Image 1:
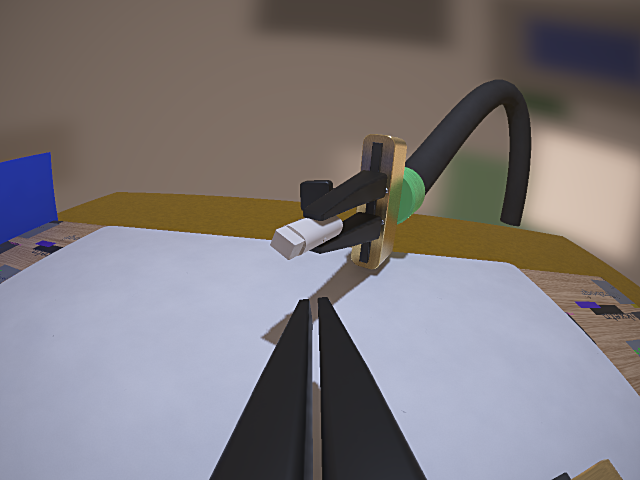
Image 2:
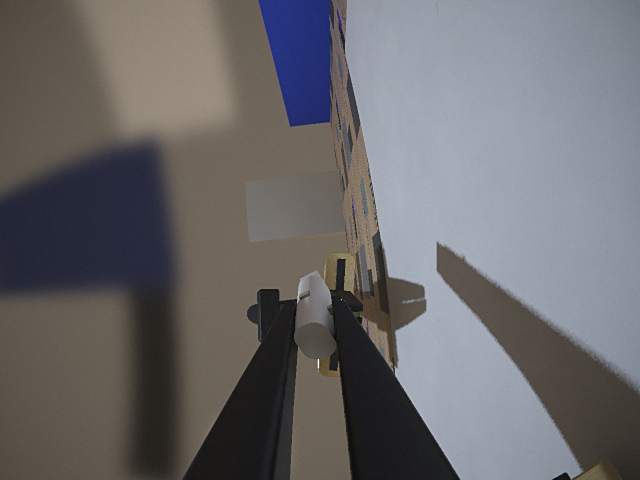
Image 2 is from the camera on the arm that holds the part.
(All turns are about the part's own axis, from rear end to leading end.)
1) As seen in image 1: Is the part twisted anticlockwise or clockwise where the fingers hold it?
clockwise
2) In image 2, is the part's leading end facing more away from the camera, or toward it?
away
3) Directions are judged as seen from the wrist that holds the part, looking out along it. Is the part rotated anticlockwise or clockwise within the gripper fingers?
anticlockwise
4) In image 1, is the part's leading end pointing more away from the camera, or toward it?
toward
